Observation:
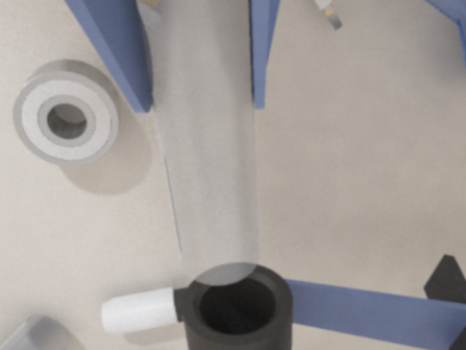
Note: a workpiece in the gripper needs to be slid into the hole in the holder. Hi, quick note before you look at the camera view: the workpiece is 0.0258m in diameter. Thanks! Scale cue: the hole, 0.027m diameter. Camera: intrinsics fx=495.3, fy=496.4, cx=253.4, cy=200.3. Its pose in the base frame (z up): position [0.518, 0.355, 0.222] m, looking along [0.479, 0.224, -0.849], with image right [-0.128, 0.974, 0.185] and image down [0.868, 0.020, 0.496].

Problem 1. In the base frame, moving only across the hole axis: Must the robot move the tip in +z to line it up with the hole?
Yes
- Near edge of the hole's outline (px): [240, 330]

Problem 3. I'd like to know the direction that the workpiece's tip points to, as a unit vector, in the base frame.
[0.97, 0.19, -0.15]
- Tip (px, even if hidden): [220, 256]
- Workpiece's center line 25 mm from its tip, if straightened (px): [214, 193]
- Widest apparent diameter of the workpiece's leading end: 71 px
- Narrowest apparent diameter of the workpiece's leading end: 51 px

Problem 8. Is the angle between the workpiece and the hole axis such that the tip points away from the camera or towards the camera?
Away

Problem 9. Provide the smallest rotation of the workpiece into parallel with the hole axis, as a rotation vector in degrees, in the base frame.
[1, -4, -1]
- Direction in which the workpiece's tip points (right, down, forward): [0.03, 0.77, 0.63]

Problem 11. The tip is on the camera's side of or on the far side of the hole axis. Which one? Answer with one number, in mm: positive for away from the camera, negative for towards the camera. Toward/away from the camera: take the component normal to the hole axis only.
0.6
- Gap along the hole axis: 20.0 mm
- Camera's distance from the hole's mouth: 17.6 cm

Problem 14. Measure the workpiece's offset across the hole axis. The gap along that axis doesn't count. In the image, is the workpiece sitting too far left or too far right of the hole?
Left

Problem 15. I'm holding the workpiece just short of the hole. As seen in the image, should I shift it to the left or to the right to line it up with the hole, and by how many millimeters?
To the right, 4.6 mm
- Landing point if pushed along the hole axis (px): [224, 300]
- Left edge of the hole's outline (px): [198, 303]

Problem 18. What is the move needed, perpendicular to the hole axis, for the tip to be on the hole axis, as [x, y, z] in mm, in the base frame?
[-0.7, 4.4, 1.0]
